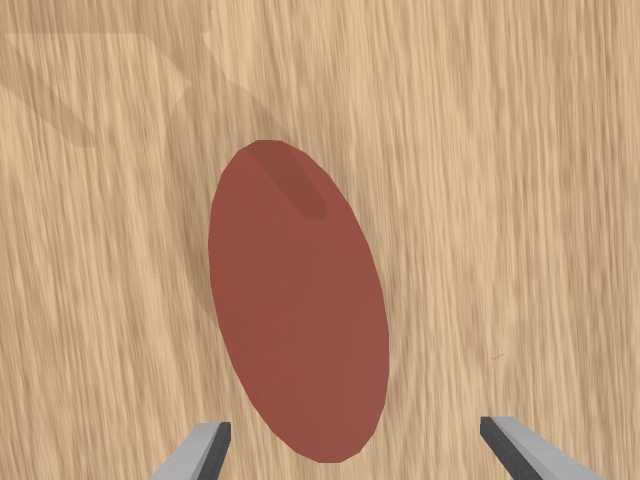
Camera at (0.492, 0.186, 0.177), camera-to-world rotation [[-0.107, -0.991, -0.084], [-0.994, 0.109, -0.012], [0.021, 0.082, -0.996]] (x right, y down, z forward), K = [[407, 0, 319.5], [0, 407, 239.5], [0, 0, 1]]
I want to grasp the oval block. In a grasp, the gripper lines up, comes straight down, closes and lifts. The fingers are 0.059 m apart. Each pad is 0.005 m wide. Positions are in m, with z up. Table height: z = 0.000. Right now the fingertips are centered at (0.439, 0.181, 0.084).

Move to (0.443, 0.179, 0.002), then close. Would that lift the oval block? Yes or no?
No

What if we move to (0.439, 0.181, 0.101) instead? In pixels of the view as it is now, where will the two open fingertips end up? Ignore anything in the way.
(214, 478) and (515, 471)

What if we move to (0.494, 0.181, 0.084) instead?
(200, 197) and (461, 194)

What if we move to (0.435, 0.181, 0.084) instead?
(233, 446) and (480, 440)
